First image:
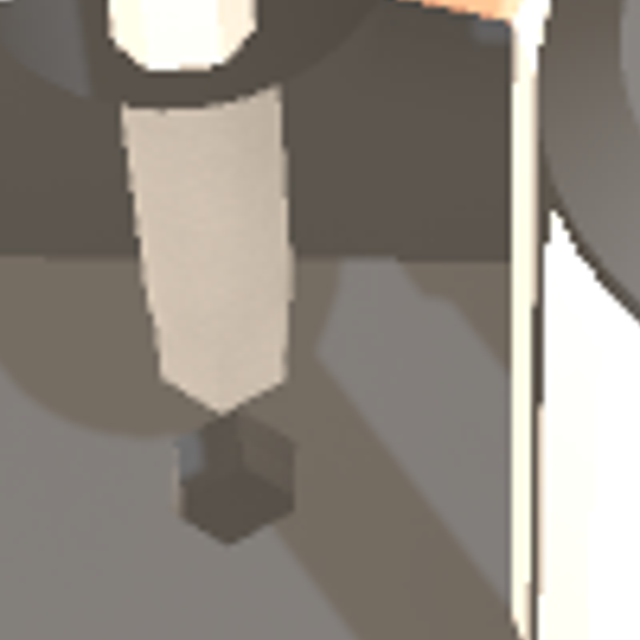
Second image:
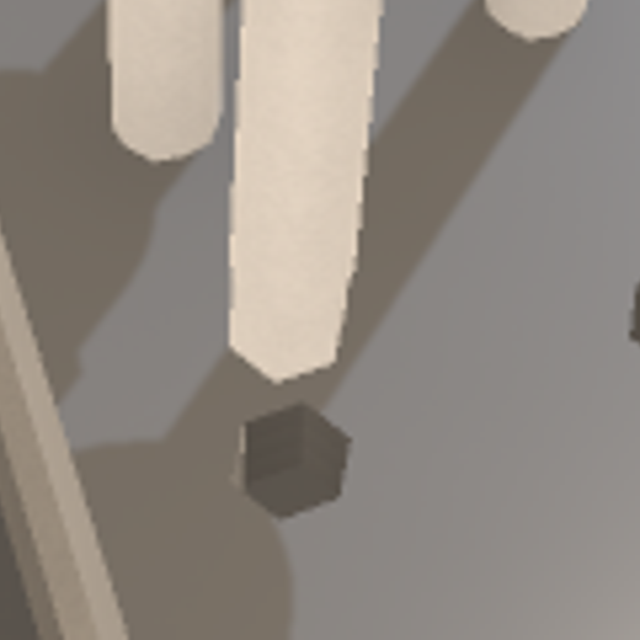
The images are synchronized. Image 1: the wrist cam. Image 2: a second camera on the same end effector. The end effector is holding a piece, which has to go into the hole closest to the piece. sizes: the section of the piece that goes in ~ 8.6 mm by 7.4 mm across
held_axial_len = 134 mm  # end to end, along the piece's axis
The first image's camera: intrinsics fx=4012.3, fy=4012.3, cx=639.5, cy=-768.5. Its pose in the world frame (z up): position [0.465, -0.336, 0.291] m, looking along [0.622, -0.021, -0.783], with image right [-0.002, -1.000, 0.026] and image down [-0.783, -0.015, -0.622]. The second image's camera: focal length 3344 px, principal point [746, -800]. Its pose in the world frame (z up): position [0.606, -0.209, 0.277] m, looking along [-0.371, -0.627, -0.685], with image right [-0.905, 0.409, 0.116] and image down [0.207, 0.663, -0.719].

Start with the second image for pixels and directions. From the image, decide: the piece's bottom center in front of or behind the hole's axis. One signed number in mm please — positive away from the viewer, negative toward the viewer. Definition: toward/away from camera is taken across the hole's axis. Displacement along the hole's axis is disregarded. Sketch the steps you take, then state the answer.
The second image: bottom at [287, 330], hole at [291, 460]
The first image: bottom at [226, 348], hole at [232, 476]
Let g be the gap along the axis, d the offset away from the second image's camera, and s the offset to the right in the second image
s ≈ -0.8 mm
In the second image it looks 8.5 mm out along the axis: 0.43 g + 0.9 d = 8.5
In the first image it looks 7.5 mm out along the axis: 0.37 g - 0.5 d - 0.78 s = 7.5
Solving: g = 19.0 mm, d = 0.3 mm
=> 0.3
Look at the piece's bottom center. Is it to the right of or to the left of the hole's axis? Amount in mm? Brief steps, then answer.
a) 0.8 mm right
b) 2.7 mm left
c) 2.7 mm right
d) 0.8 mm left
Bottom at [287, 330], hole at [291, 460]
Gap along the axis ≈ 19.1 mm
Pushed straight in, it lands at [281, 455]
Its miss has a component of 10.4 px to the left
Scale that way ≈ 13.61 px/mm
Offset = 10.4 / 13.61 = 0.8 mm
=> d
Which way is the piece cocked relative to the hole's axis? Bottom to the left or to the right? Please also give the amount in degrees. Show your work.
Bottom at [287, 330]
30 mm back along its center line: [305, 92]
If it were straight, that would be at [297, 101]
The difference has a component of 7.1 px to the right
At about 15.71 px/mm, that's 7.1 / 15.71 = 0.5 mm
Its rear end leans asin(0.5 / 30) = 1° that way, so its bottom points to the left
=> left, 1°
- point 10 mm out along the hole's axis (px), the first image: [224, 416]
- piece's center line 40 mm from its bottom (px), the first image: [196, 62]
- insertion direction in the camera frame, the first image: [-0.03, 0.62, 0.78]
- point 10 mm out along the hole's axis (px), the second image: [295, 396]
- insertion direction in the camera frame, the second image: [-0.12, 0.72, 0.69]
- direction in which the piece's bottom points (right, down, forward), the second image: [-0.13, 0.73, 0.67]
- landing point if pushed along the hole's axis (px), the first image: [242, 467]
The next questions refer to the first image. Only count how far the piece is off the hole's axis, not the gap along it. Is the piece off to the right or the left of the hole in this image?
The right
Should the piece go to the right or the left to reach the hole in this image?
The left
